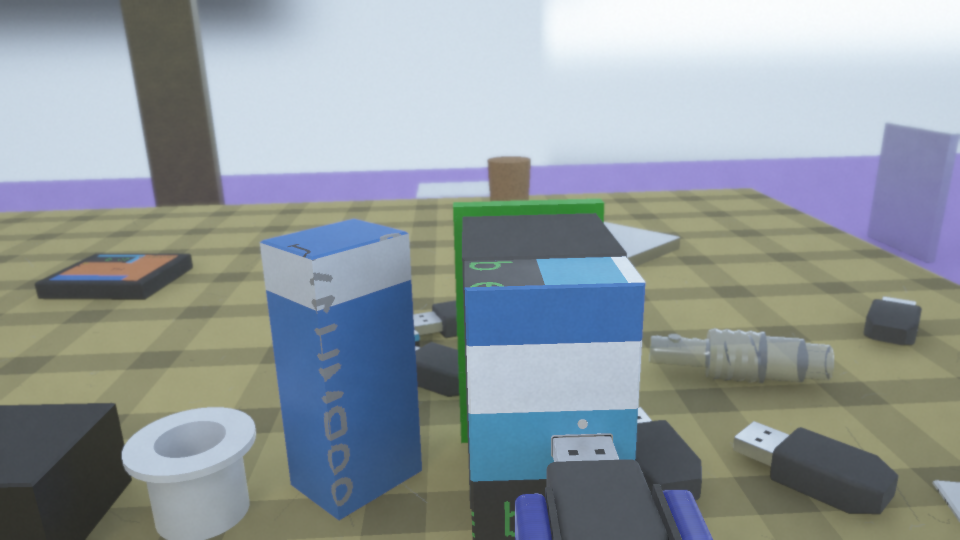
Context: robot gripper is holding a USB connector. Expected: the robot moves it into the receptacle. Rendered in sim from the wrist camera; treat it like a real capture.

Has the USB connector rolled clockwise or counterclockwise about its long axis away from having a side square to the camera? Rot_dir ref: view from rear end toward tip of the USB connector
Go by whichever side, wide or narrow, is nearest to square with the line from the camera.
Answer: clockwise
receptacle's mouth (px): (581, 445)
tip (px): (581, 445)
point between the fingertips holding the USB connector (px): (601, 508)
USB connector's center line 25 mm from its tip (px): (605, 527)
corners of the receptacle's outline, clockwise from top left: (552, 436), (611, 434), (610, 454), (552, 456)
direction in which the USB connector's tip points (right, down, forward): [-0.02, -0.32, 0.95]
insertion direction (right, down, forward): [-0.02, -0.31, 0.95]
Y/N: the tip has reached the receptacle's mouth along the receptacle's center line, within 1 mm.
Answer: yes
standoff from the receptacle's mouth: 0.02 cm
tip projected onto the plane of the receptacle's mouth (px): (581, 445)
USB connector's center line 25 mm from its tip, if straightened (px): (605, 527)
